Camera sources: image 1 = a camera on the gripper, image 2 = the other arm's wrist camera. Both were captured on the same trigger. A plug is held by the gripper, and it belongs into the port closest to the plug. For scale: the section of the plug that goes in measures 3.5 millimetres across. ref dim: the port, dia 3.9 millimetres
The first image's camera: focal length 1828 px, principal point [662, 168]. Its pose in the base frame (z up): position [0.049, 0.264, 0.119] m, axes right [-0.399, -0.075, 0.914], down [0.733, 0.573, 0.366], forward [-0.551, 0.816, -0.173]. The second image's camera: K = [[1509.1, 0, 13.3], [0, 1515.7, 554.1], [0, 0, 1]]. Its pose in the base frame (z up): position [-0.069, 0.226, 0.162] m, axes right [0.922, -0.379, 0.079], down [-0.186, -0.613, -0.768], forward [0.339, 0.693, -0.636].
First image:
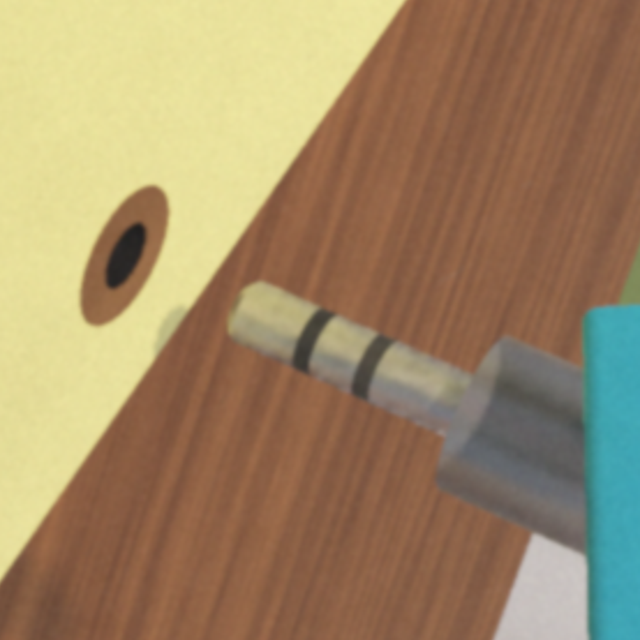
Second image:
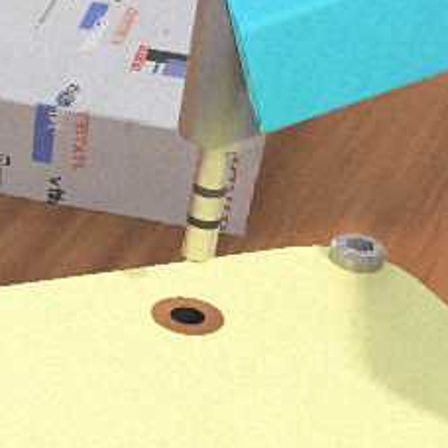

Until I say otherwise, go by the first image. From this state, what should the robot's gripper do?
It's lined up and straight, so slide it straight in.

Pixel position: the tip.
[240, 307]

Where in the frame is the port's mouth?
[125, 255]

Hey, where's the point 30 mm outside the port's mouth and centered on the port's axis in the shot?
[634, 476]

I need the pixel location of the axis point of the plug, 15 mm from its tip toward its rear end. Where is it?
[492, 420]

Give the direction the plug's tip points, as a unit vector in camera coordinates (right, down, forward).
[-0.91, -0.38, 0.17]

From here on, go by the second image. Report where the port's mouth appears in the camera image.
[187, 316]

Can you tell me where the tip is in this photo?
[197, 257]

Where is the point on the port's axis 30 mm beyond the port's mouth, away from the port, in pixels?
[234, 47]

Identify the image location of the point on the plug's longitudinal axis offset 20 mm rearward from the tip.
[229, 75]

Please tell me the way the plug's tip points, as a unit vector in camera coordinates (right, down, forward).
[-0.08, 0.77, 0.63]

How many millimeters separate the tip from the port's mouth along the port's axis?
7.1 mm

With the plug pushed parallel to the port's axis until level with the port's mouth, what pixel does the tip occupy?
[187, 315]

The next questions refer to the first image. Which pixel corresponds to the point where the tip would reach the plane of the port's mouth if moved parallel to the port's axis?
[125, 258]

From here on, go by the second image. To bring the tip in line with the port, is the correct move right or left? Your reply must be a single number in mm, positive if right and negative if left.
0.1
